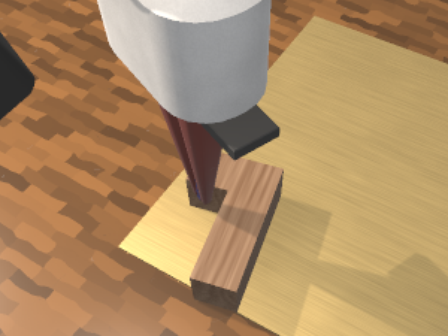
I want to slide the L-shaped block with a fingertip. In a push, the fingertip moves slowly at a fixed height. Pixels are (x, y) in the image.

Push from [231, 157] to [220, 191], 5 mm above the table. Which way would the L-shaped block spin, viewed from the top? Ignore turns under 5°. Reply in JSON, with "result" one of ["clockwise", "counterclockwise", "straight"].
{"result": "counterclockwise"}

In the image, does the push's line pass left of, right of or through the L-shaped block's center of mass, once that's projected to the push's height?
Left of it

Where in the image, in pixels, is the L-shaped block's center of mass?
[233, 220]

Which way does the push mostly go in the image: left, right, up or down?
down
